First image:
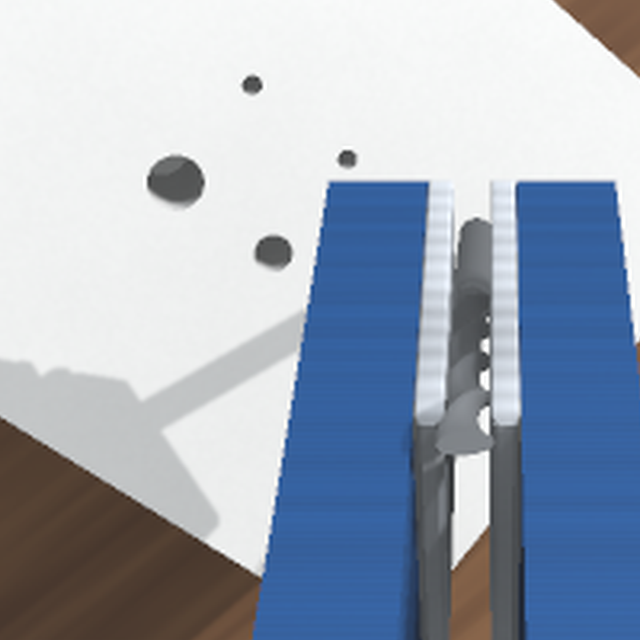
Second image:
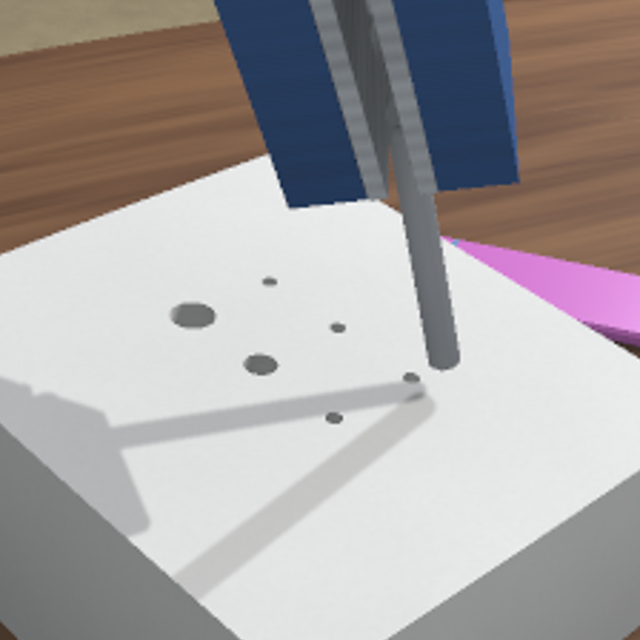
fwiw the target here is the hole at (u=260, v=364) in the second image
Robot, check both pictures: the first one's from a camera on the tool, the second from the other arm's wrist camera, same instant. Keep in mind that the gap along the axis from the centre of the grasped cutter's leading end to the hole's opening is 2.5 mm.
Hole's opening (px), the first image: (273, 253)
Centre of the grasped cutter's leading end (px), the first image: (476, 234)
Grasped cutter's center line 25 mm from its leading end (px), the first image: (473, 297)
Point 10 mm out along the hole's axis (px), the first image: (290, 283)
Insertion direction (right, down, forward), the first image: [-0.28, -0.30, 0.91]
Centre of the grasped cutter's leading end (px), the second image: (445, 363)
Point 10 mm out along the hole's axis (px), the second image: (266, 284)
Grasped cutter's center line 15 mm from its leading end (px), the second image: (422, 234)
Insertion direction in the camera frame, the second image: [-0.08, 0.75, 0.65]
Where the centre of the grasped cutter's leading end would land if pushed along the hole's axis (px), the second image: (441, 382)
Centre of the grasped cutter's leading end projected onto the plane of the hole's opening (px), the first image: (469, 228)
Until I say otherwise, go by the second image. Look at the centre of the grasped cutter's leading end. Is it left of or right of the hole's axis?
Right
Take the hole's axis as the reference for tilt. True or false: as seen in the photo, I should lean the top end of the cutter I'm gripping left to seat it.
False
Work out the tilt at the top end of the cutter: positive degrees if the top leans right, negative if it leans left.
-16.2°
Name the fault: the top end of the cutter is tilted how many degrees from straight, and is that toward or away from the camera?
4.1 degrees away from the camera
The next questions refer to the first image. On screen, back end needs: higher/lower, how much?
Lower, 3.7°
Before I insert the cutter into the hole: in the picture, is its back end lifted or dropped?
Lifted
